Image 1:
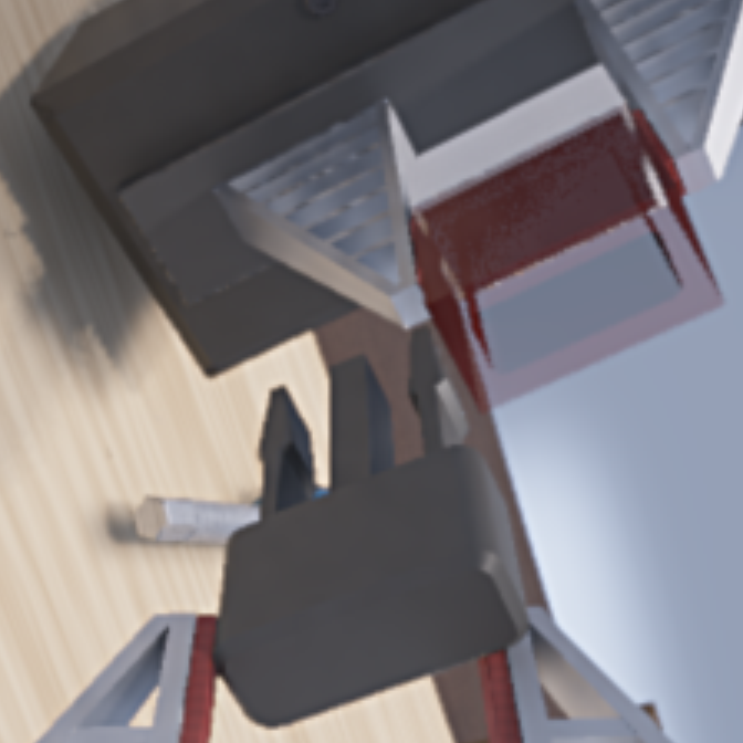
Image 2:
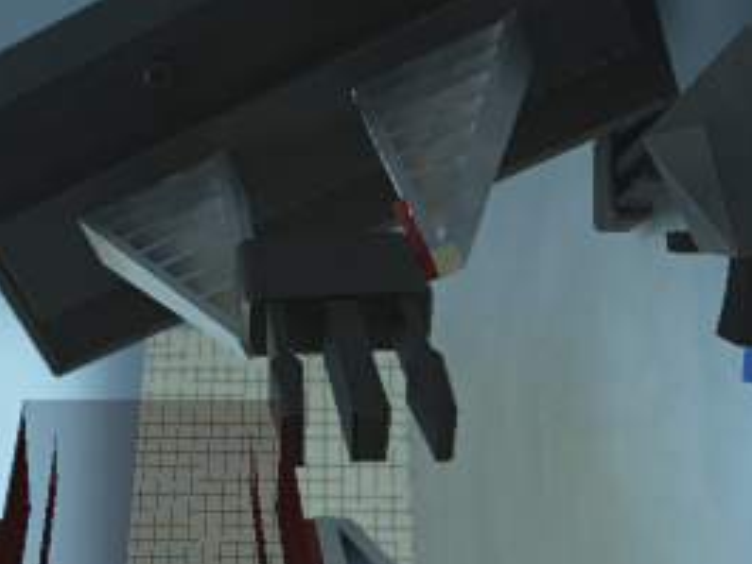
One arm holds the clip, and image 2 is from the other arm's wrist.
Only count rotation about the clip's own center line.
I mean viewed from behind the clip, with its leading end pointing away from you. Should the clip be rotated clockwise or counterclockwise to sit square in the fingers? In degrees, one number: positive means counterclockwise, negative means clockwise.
-24
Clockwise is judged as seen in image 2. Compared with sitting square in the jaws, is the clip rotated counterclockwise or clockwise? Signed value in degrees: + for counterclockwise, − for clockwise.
-24
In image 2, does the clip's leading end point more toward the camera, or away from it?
Toward
